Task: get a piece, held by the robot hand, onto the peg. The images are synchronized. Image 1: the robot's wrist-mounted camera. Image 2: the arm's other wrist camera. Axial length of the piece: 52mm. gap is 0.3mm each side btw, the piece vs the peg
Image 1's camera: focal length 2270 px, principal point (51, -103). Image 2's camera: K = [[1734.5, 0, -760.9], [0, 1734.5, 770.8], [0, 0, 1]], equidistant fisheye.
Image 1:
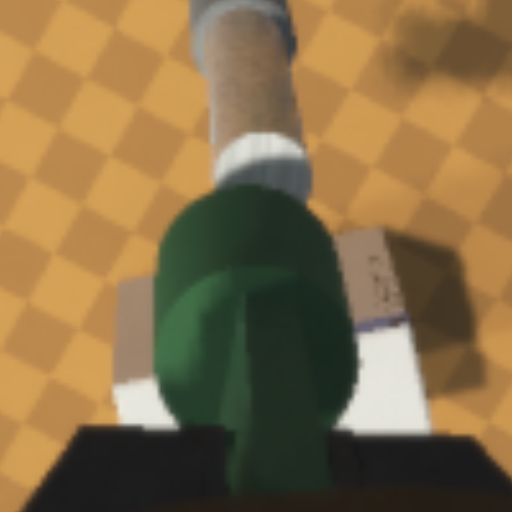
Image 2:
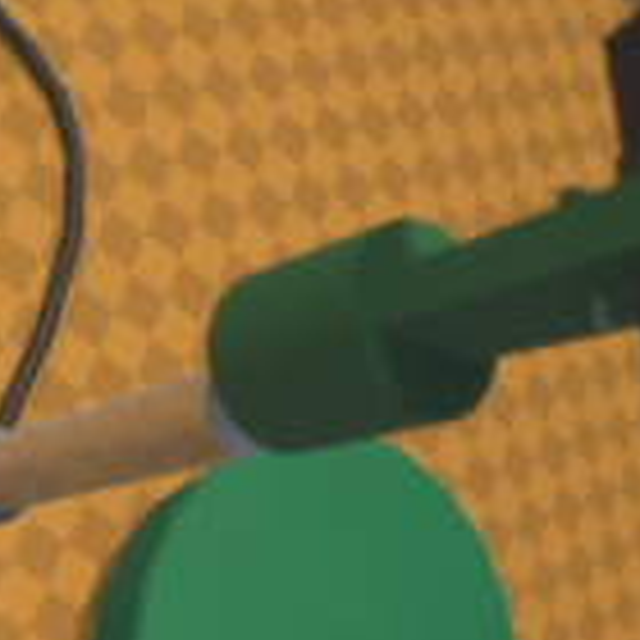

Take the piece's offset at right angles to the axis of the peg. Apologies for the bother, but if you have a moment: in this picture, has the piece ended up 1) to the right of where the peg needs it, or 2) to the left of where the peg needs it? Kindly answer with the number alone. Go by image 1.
2

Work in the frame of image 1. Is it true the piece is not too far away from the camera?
No

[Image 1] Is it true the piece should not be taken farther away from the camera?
Yes

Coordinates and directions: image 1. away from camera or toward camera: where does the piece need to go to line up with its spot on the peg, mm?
toward camera, 4.0 mm
